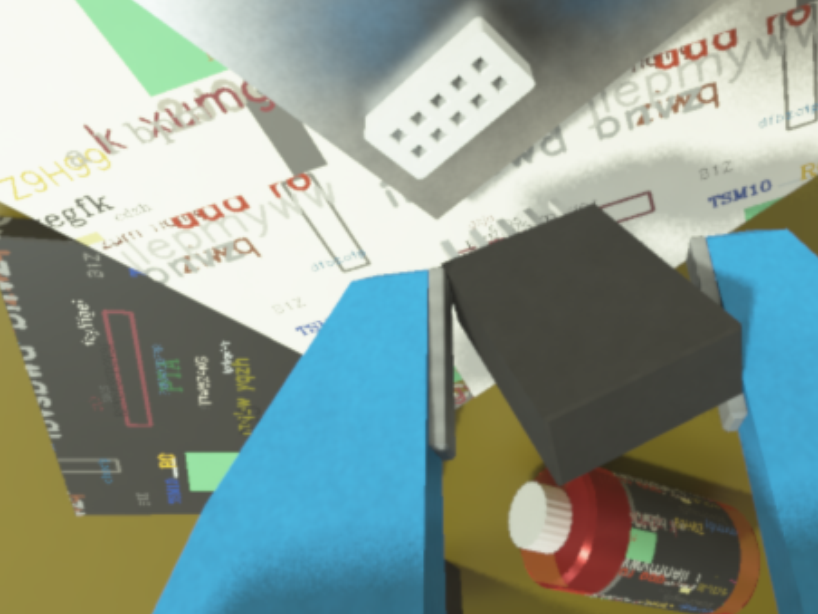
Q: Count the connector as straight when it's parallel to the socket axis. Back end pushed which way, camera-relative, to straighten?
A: Away from the camera.
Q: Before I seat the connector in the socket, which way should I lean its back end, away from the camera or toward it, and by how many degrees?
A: Away from the camera, by 12 degrees.
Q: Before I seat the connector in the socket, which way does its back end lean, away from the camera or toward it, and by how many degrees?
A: Toward the camera, by 12 degrees.
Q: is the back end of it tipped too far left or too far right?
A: right
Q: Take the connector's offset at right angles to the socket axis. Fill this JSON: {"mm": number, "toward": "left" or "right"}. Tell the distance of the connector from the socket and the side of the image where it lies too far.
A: {"mm": 4.6, "toward": "right"}
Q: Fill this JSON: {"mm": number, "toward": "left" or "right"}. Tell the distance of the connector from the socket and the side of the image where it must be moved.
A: {"mm": 4.6, "toward": "left"}
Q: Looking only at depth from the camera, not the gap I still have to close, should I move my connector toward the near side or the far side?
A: Toward the near side.
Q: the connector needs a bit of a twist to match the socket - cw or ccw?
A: ccw
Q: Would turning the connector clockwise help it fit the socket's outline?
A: No.
